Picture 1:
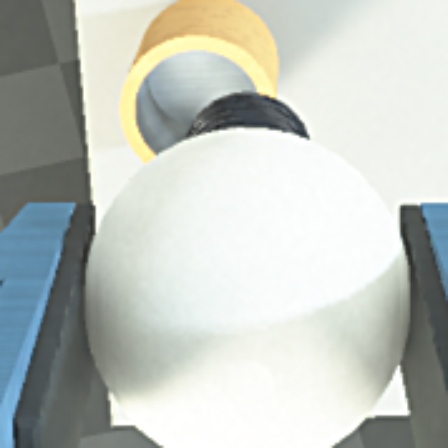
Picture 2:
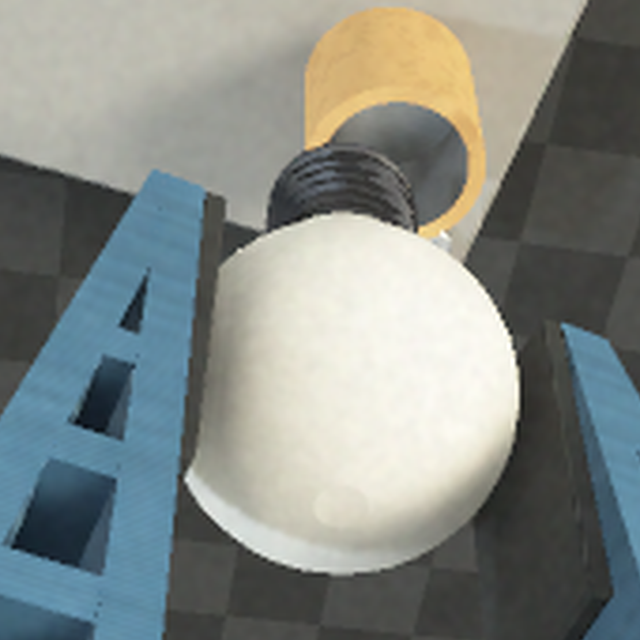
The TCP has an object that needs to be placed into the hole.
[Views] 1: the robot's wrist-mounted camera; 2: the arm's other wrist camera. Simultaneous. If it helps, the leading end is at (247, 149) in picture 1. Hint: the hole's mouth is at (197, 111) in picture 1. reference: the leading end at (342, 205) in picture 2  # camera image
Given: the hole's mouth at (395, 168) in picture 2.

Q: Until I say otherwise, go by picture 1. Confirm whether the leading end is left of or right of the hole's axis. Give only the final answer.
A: Right
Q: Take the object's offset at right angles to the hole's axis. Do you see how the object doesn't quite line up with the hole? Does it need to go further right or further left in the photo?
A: It needs to go further left.
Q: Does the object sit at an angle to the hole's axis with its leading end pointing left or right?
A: Left
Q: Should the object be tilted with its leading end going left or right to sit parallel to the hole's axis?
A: Right
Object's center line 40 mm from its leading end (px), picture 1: (247, 352)
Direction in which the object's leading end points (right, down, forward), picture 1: [0.00, -0.20, 0.98]
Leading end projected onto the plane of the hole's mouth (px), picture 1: (250, 113)
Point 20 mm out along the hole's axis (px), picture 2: (405, 279)
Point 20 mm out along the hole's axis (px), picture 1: (184, 178)
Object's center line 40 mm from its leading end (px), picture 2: (341, 468)
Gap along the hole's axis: 11 mm
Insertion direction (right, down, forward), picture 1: [0.03, -0.17, 0.98]
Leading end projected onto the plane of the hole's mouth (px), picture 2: (339, 146)
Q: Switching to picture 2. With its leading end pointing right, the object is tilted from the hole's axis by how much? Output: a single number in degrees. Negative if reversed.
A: 1
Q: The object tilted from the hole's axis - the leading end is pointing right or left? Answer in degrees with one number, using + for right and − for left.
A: 1
